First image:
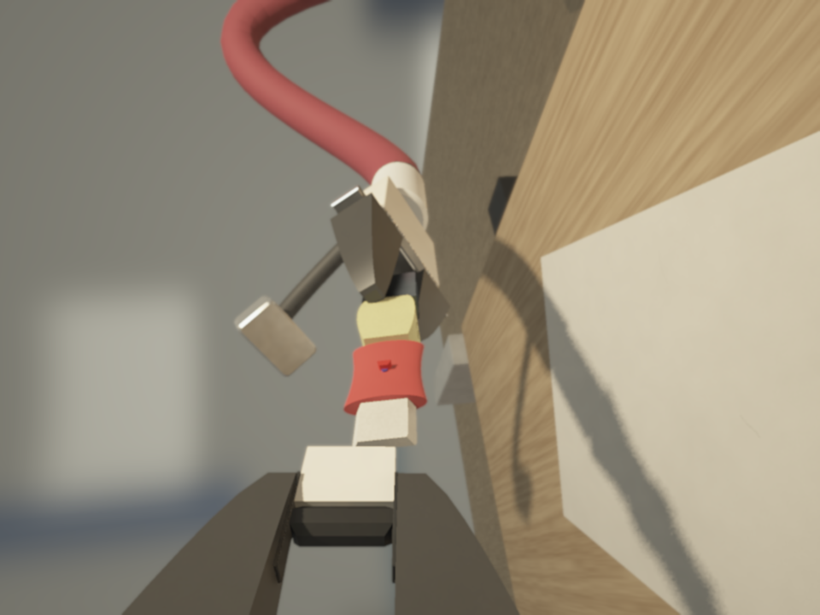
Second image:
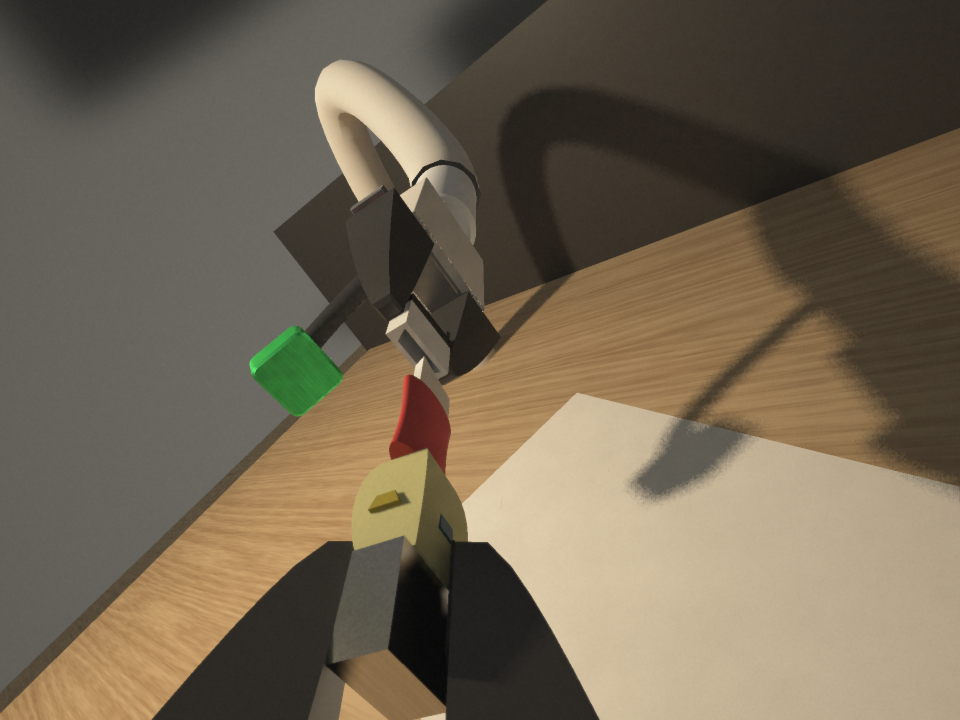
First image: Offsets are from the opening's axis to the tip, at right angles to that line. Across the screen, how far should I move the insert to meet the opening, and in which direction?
8.3 mm to the left
